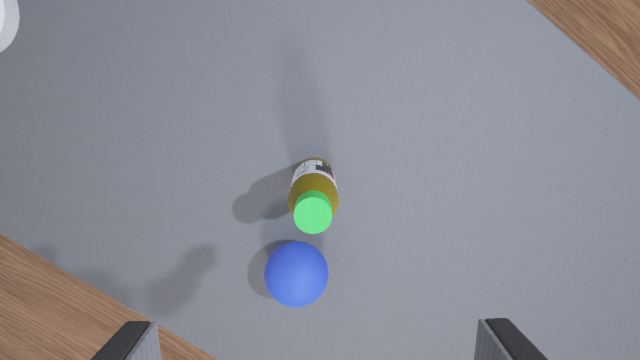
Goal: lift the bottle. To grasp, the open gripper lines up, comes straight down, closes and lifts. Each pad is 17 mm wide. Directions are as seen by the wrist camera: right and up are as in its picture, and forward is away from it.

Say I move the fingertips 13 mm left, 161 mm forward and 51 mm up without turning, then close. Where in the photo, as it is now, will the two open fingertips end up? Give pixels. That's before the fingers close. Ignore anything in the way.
(235, 182) and (369, 181)

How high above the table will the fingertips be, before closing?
103 mm

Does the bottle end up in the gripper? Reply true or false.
false

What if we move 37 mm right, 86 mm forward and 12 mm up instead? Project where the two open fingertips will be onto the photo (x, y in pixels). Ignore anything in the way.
(294, 253) and (476, 251)

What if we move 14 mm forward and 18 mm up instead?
(176, 276) and (459, 274)

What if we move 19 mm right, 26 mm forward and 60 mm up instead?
(235, 160) and (494, 159)

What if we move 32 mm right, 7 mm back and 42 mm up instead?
(256, 216) and (589, 214)
